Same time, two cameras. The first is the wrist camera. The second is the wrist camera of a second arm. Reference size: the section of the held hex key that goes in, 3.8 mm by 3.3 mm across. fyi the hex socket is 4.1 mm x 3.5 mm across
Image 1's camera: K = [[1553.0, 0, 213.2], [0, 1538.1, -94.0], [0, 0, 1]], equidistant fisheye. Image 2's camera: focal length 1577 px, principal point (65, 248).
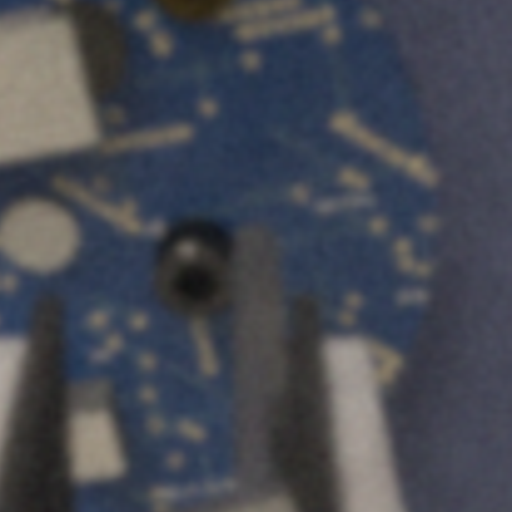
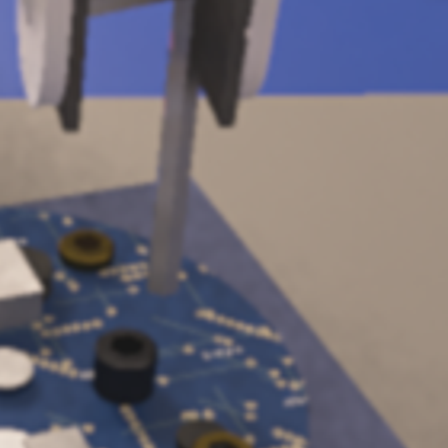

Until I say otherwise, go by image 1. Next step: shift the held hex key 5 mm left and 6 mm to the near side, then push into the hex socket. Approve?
No. That move goes the wrong way. Roll the held hex key 9.5 degrees clockwise, as seen from its rear end. Move the held hex key 5 mm left and 6 mm to the far side. Then push it straight in.
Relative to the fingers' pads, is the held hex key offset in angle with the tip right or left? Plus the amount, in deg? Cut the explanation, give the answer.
0.3 degrees right
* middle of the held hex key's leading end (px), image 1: (255, 241)
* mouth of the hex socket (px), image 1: (195, 285)
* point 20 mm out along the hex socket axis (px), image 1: (190, 419)
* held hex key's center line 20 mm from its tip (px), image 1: (260, 371)
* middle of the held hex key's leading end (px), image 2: (162, 287)
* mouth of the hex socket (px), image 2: (127, 345)
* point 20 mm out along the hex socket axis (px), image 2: (142, 188)
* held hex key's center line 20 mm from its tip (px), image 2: (178, 127)
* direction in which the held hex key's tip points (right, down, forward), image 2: [-0.05, 0.83, 0.56]
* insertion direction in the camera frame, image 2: [-0.05, 0.82, 0.57]
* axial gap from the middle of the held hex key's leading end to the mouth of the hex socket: 3 mm
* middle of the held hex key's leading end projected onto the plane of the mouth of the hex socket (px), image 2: (159, 311)
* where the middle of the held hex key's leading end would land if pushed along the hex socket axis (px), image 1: (254, 223)
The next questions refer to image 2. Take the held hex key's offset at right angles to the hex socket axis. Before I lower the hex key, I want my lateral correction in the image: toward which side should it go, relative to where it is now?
The left.
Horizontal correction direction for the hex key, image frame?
left
